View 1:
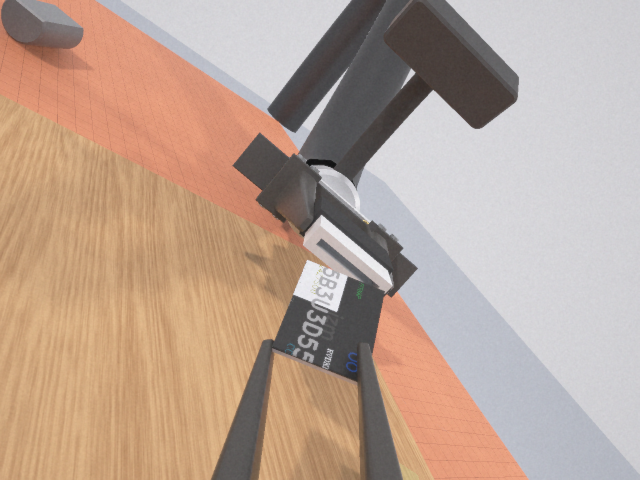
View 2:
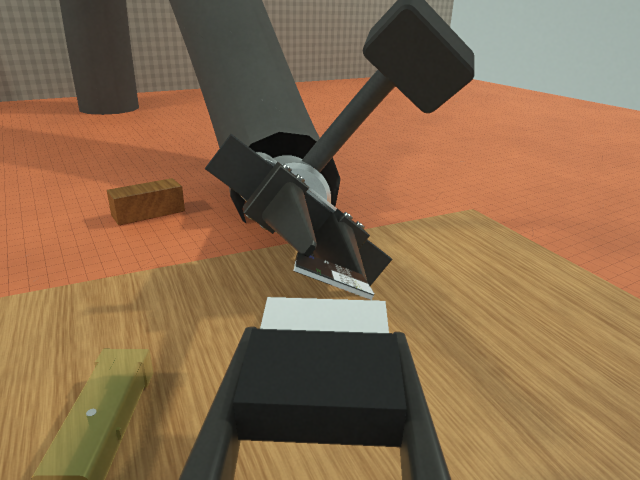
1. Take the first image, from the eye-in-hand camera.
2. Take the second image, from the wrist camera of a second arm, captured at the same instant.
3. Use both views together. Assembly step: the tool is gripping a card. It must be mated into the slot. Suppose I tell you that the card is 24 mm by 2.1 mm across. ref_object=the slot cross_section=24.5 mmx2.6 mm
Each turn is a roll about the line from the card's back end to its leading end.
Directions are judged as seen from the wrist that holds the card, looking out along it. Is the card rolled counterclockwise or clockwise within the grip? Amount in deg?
Clockwise, 17°

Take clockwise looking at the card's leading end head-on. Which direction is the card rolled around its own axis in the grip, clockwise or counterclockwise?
Counterclockwise

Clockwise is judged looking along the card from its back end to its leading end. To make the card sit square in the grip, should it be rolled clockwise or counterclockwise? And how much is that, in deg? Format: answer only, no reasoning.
Counterclockwise, 17°

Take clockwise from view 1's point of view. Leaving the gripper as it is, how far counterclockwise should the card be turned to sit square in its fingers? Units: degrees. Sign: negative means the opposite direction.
17
